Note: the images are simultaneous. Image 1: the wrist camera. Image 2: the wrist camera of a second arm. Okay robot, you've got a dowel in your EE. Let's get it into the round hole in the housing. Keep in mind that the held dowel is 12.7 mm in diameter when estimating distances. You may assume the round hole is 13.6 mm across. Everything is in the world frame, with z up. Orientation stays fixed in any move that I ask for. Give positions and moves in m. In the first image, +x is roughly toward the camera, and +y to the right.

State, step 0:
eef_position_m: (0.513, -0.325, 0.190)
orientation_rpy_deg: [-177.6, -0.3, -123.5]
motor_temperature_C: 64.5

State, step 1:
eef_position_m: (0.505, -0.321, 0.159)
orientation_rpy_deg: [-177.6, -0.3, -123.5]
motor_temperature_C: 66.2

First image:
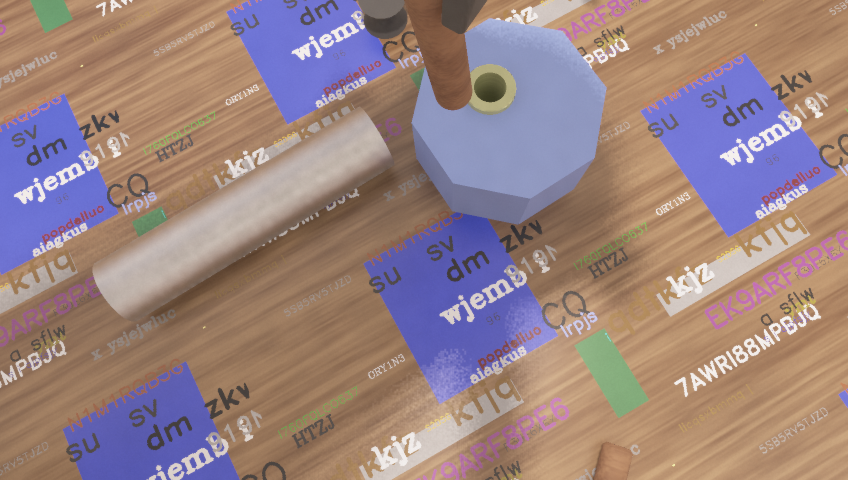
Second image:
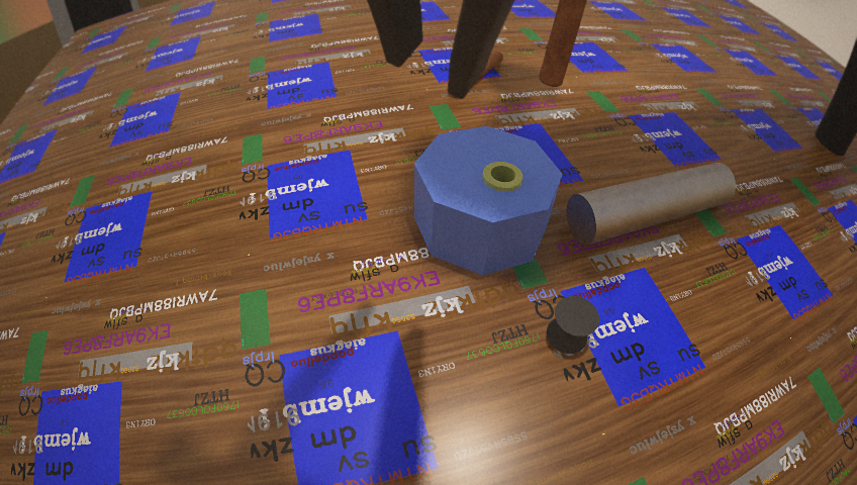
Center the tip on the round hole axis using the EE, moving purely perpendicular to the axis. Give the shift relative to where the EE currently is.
(-0.025, 0.016, 0.000)
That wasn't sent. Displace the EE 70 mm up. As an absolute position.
(0.505, -0.321, 0.229)
